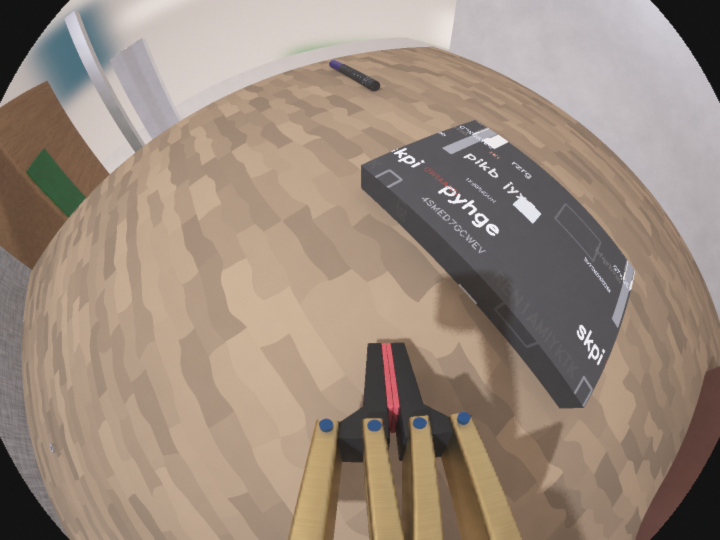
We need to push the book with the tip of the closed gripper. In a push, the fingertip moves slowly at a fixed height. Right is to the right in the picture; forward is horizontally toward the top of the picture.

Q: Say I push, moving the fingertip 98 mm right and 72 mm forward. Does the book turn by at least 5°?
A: No.

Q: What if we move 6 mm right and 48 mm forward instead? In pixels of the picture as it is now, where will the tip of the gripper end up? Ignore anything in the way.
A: [392, 269]

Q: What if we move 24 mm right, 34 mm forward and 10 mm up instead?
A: [431, 286]

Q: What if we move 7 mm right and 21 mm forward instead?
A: [397, 317]
